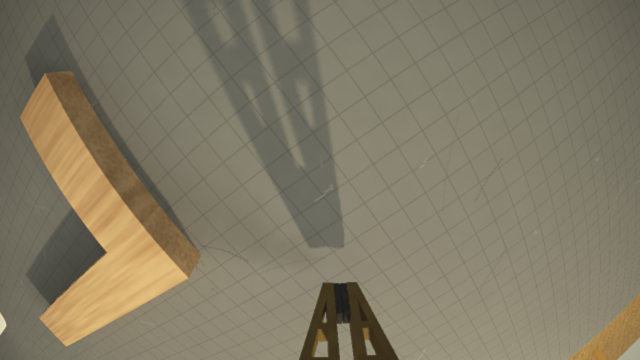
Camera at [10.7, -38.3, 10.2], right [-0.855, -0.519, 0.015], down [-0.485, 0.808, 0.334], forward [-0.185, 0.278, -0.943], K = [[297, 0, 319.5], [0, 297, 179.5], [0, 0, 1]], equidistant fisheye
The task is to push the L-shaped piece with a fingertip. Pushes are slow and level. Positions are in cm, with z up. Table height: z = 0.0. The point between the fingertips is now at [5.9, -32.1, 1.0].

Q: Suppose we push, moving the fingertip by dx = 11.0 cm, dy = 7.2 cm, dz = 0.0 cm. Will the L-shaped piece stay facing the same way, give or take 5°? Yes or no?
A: Yes
